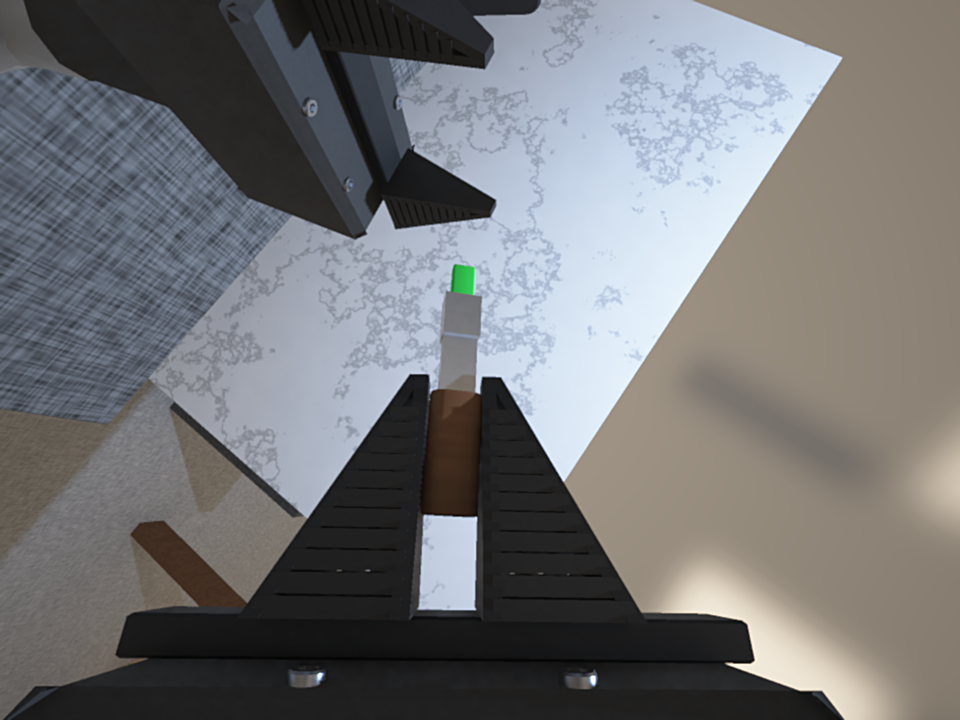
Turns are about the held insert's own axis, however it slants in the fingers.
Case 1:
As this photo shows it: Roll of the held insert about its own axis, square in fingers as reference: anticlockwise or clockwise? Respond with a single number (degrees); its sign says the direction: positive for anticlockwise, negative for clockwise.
-9
